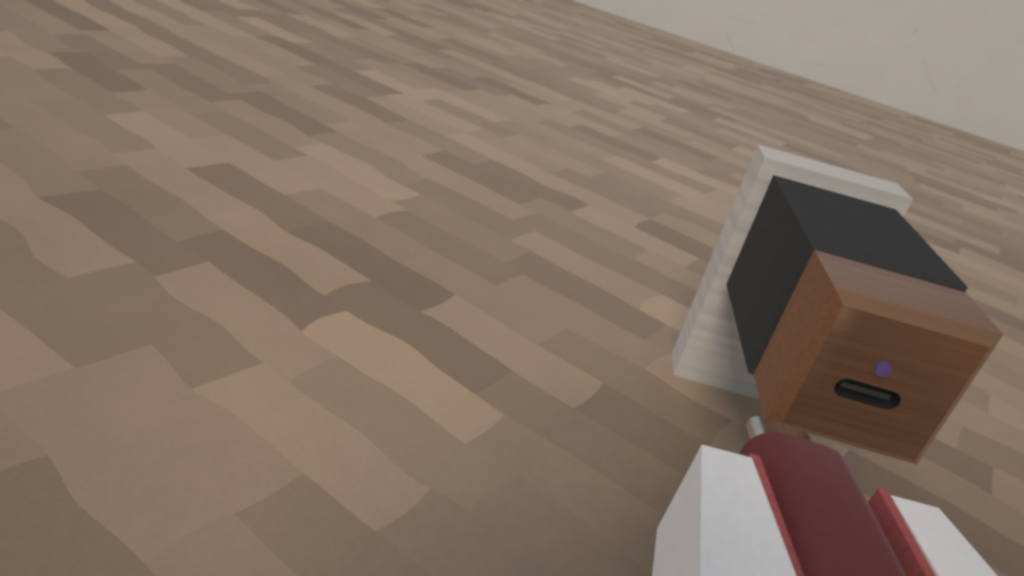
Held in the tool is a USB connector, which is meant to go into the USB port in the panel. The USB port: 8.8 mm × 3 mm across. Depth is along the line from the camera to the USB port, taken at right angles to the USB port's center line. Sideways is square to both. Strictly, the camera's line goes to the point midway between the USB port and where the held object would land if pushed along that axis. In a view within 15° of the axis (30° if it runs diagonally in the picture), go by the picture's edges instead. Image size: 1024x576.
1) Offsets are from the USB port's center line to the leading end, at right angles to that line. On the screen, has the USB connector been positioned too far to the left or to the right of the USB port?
It has been positioned too far to the left.

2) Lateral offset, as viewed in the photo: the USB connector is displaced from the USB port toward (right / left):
Left

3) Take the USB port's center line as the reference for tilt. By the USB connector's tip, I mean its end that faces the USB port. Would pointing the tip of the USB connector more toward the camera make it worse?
No

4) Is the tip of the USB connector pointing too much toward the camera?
No

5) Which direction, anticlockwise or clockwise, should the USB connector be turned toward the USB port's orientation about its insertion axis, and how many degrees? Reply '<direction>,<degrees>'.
anticlockwise,2

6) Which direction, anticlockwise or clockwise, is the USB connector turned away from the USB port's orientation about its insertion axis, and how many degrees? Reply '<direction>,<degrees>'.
clockwise,2

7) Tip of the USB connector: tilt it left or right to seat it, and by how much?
Right by 4°

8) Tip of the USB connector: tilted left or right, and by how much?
Left by 4°
